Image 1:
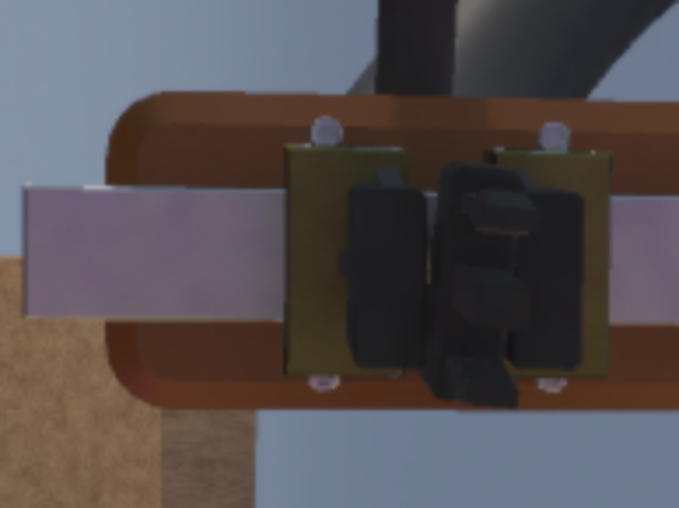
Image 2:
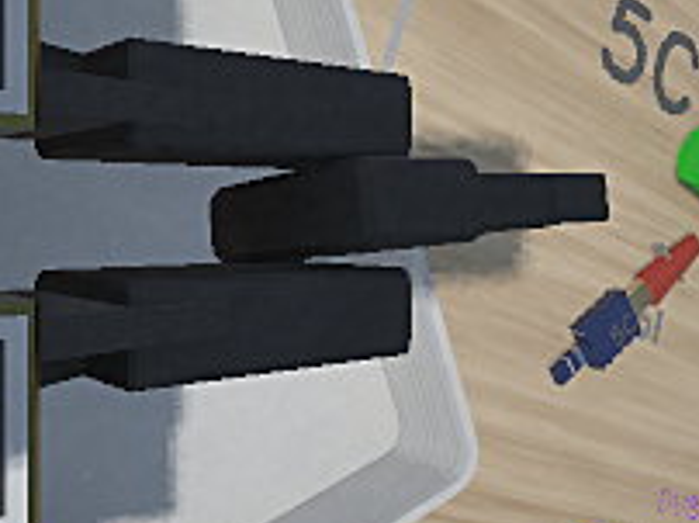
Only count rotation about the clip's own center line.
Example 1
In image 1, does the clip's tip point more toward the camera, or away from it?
Toward

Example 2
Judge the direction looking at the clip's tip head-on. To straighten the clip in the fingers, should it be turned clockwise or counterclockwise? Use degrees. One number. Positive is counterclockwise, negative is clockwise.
5.8

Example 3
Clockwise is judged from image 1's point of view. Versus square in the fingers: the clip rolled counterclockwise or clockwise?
Clockwise

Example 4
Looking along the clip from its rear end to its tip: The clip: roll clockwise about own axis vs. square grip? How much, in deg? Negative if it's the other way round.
-5.8
